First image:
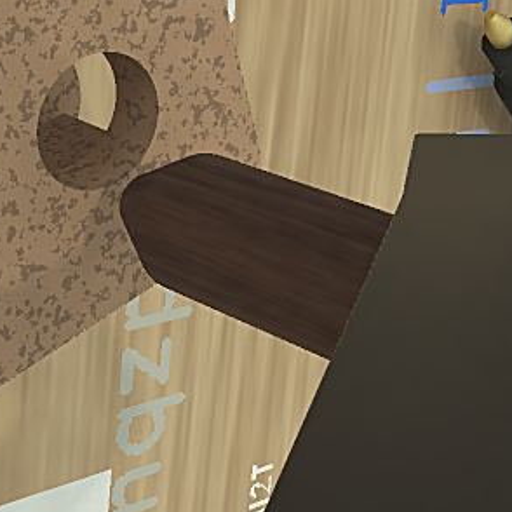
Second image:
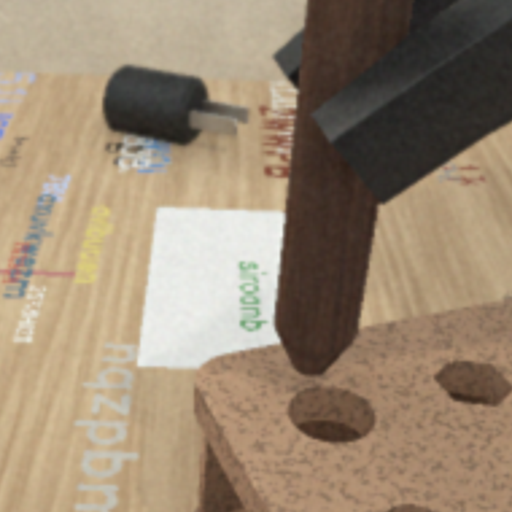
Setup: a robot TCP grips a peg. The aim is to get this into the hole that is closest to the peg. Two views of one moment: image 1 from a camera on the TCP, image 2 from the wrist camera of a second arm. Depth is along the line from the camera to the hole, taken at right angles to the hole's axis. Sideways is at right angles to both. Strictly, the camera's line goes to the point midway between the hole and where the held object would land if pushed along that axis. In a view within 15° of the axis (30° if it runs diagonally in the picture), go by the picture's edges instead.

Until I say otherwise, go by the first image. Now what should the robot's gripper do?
Shift the peg 6.0 mm toward the top of the picture and 6.7 mm toward the viewer. Then guide it straight in.
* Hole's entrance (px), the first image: (99, 121)
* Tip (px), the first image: (143, 201)
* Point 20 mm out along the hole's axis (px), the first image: (219, 170)
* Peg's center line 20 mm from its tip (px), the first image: (265, 249)
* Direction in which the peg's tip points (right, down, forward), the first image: [-0.76, -0.19, 0.63]
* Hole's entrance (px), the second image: (331, 413)
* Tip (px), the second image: (310, 365)
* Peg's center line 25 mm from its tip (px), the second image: (326, 248)
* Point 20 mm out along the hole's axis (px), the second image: (343, 318)
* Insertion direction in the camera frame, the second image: [-0.03, 0.85, 0.52]
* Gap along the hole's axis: 4.1 mm
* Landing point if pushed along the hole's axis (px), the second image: (308, 383)
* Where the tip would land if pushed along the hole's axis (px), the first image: (121, 191)

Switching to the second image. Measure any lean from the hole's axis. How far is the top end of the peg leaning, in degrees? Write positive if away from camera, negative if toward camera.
-2.3°
